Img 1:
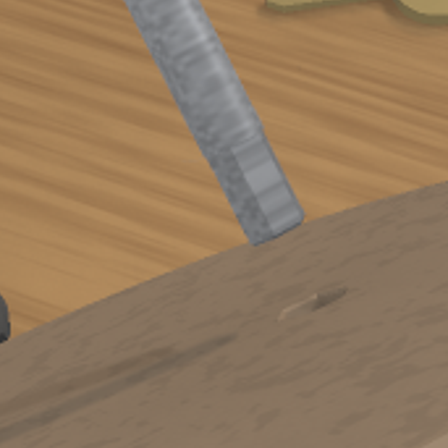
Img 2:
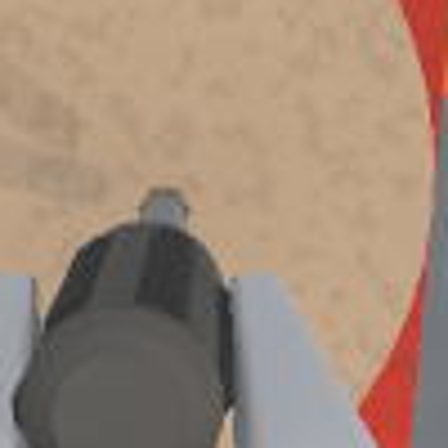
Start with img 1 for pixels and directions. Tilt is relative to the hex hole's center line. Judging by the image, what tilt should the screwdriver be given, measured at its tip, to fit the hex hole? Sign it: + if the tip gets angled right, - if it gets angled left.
-4.4°
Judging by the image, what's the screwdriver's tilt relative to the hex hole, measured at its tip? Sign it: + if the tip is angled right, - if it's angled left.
4.4°
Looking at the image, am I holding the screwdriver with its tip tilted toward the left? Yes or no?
No
